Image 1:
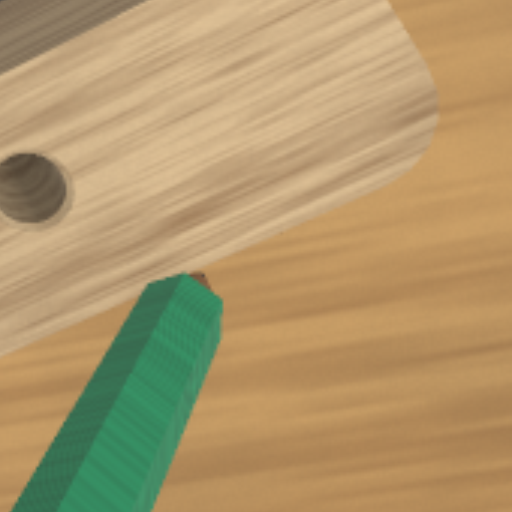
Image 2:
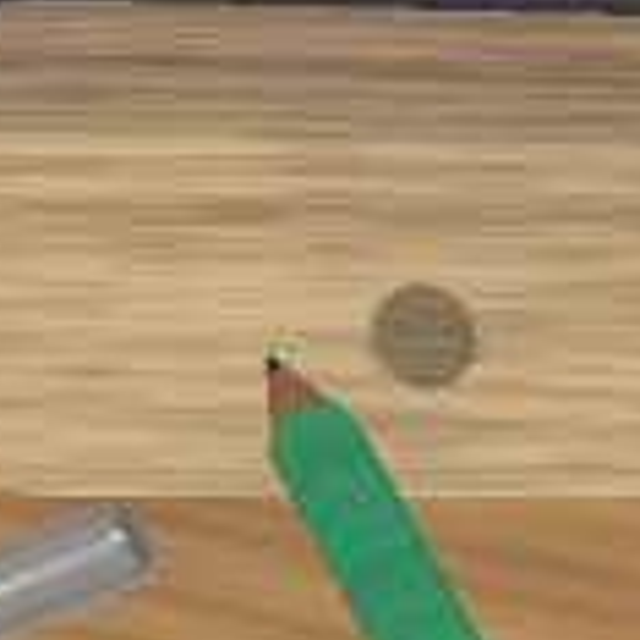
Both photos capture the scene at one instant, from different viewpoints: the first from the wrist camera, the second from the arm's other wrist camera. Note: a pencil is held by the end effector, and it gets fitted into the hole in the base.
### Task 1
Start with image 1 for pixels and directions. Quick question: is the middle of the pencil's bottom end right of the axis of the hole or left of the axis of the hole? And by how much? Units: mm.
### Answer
Right, 15.6 mm

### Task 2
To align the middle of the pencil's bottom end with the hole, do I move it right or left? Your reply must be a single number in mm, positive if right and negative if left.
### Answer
-15.6

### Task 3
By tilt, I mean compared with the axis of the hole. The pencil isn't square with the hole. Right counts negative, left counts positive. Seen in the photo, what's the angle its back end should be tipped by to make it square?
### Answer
-25°

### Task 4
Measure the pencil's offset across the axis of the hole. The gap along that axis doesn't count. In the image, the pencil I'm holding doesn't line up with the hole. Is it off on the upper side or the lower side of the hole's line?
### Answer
lower

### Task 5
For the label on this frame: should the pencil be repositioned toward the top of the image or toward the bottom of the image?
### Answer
Top
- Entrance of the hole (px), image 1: [29, 190]
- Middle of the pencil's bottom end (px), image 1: [201, 276]
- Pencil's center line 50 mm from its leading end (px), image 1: [106, 466]
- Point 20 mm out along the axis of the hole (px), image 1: [56, 242]
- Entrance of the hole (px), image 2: [425, 344]
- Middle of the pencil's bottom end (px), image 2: [270, 360]
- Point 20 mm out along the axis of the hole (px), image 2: [422, 431]
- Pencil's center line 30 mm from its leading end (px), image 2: [388, 576]
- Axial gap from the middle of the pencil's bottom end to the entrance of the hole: 24.7 mm
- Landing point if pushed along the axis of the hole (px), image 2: [288, 254]
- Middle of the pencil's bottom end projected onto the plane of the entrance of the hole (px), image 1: [145, 205]

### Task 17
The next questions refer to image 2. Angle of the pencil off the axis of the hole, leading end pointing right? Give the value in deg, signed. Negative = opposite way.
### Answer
-23
